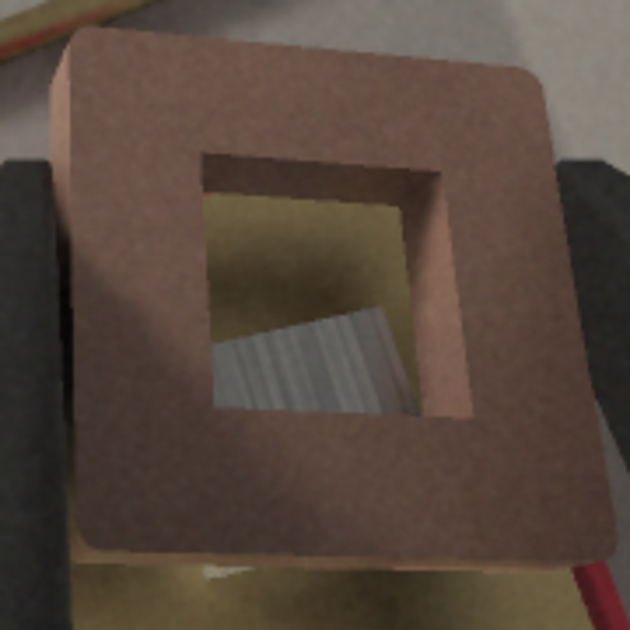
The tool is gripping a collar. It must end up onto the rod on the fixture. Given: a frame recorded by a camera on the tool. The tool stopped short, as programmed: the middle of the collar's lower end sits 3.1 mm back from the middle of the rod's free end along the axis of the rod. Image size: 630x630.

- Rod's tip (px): x=317, y=428
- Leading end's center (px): x=297, y=312
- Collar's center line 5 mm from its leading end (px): x=318, y=295
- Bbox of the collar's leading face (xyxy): [49, 69, 563, 573]
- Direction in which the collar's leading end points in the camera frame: [-0.18, 0.34, 0.92]
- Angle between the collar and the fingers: 57°
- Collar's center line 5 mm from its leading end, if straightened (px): x=312, y=295
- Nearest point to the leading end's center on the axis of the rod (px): x=327, y=421
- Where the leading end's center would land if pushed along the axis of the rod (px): x=288, y=321
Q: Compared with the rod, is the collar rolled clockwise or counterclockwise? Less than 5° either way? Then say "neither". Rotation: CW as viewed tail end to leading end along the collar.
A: Clockwise
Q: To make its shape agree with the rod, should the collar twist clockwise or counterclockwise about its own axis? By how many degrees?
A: 14° counterclockwise
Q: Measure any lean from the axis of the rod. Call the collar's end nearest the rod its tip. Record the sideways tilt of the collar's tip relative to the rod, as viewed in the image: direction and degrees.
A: Left, 7°
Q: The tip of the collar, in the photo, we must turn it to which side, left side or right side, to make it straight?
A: right
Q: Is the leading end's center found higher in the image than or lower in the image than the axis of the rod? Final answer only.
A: Higher
